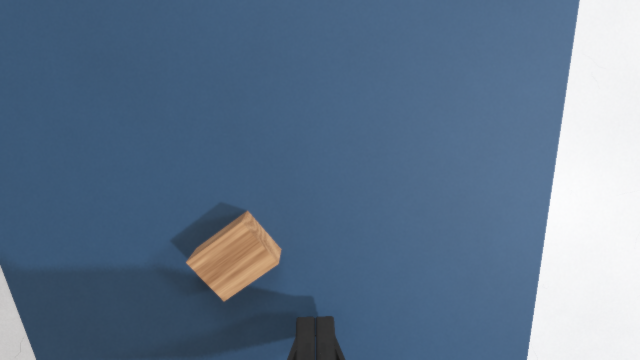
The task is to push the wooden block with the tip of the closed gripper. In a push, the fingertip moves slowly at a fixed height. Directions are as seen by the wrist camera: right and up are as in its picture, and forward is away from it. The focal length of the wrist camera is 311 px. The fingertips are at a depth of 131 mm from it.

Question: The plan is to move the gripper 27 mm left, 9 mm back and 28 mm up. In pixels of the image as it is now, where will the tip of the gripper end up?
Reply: (247, 269)

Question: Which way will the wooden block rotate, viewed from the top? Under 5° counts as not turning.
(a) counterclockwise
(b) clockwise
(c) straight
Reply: c
